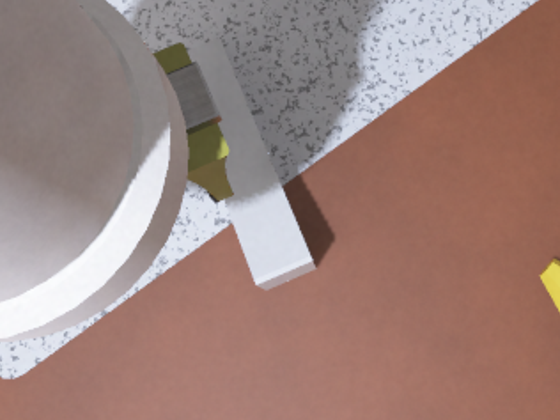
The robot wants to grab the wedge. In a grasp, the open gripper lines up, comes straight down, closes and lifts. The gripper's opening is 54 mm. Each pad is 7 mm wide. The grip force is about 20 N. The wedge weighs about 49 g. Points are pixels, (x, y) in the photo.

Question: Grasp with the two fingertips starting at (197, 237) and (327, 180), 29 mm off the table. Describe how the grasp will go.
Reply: It's held firmly, and lifts cleanly.
